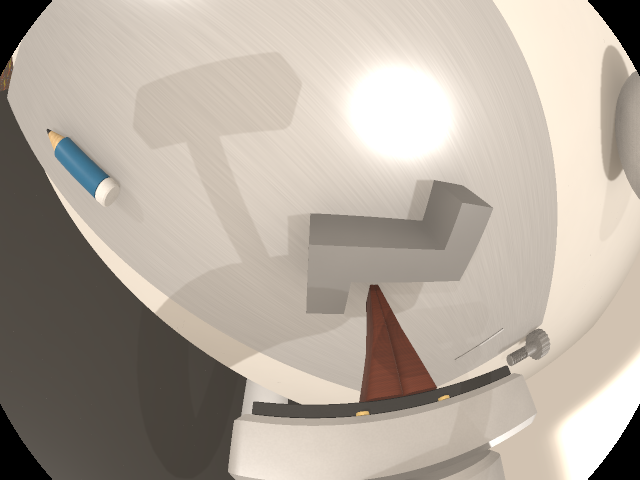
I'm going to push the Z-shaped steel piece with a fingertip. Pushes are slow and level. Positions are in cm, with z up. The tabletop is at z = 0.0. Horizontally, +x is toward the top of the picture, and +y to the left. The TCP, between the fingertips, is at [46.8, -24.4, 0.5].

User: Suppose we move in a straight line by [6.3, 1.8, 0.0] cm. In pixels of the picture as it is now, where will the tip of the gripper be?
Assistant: [350, 193]

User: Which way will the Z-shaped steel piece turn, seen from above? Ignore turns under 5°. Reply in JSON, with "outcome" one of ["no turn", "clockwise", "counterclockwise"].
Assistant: {"outcome": "clockwise"}
